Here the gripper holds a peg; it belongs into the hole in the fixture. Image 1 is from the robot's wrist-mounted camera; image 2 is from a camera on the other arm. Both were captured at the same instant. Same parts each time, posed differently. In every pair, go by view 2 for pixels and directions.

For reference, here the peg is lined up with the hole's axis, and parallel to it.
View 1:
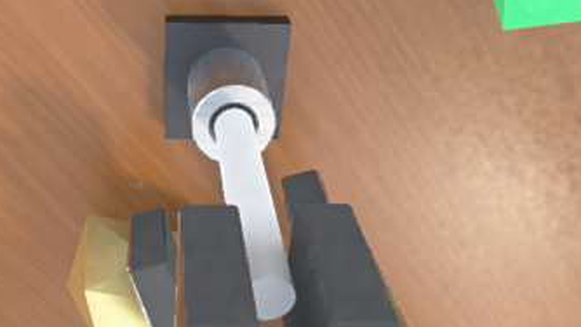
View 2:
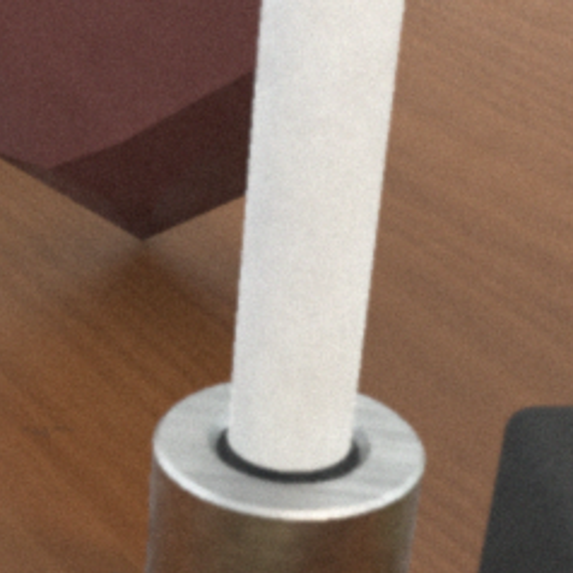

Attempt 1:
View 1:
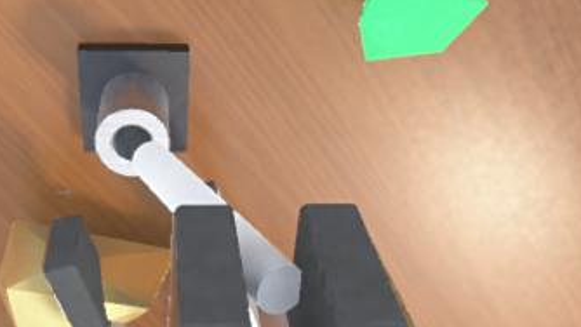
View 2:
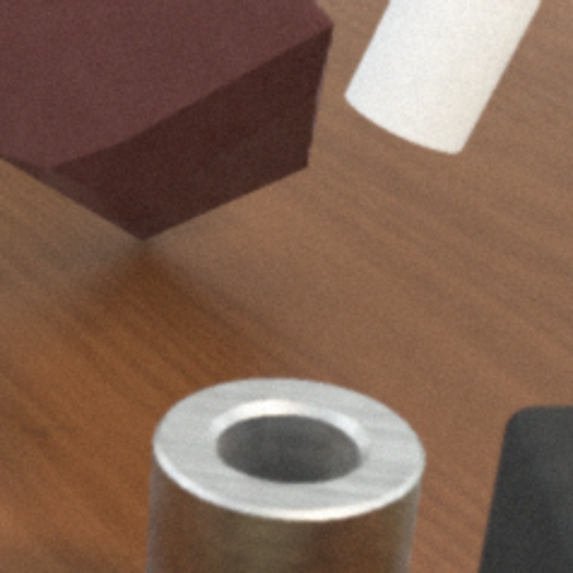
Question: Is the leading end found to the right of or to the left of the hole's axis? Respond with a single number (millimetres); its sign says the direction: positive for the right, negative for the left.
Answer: 5.5

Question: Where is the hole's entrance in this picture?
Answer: (288, 441)

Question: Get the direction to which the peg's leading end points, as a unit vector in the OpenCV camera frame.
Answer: [-0.37, 0.79, 0.49]

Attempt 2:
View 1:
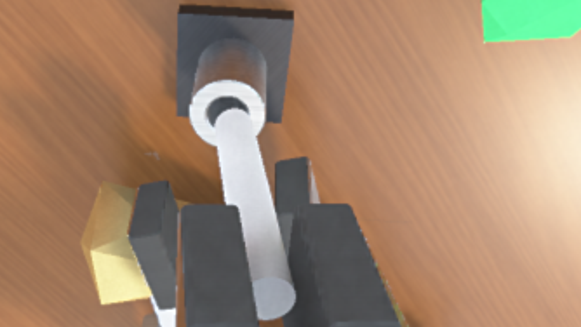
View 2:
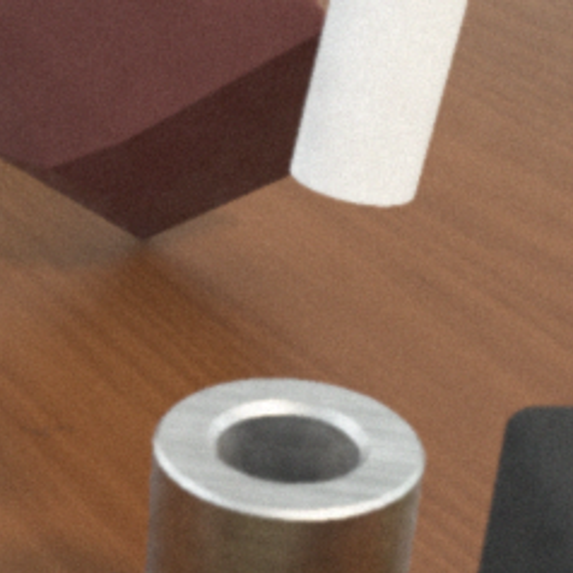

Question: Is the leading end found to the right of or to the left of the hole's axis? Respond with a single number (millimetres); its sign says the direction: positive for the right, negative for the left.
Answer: 2.5

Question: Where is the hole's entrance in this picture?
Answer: (288, 441)

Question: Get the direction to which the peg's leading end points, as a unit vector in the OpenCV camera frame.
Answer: [-0.15, 0.84, 0.52]

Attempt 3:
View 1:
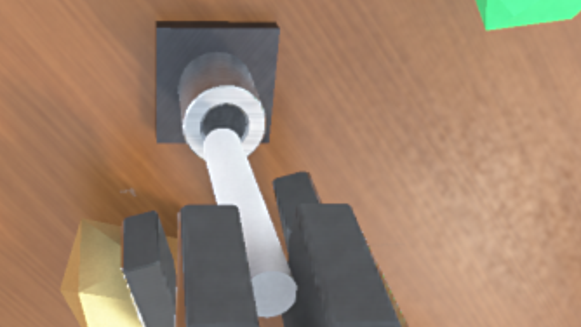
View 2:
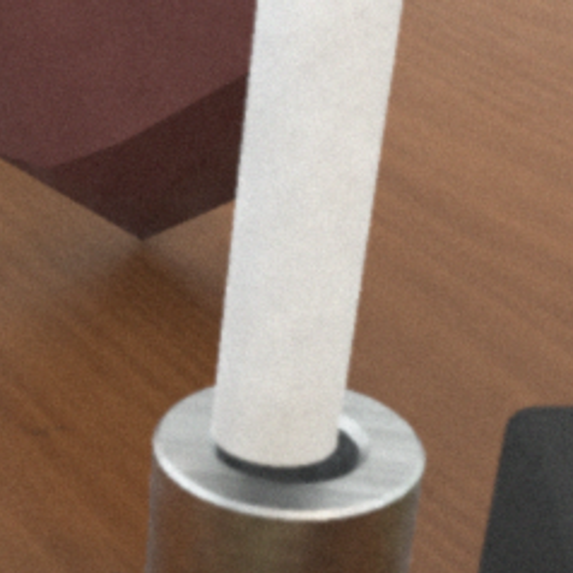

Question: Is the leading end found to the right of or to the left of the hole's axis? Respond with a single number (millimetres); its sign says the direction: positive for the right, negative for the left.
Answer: -1.1

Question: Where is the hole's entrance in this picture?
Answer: (288, 441)

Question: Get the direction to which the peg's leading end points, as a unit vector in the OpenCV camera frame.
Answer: [-0.04, 0.84, 0.54]

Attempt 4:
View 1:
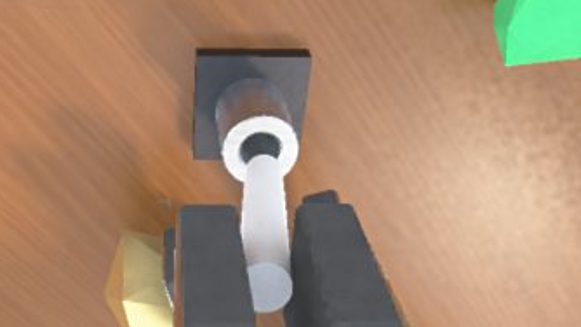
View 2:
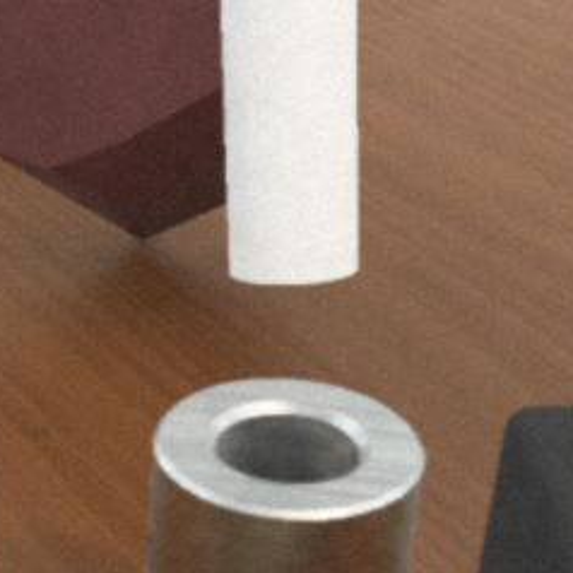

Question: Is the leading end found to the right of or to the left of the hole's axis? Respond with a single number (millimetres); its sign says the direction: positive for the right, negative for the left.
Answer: -0.8

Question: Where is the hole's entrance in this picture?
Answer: (288, 441)

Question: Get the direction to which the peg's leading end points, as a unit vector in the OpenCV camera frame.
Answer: [0.07, 0.93, 0.36]
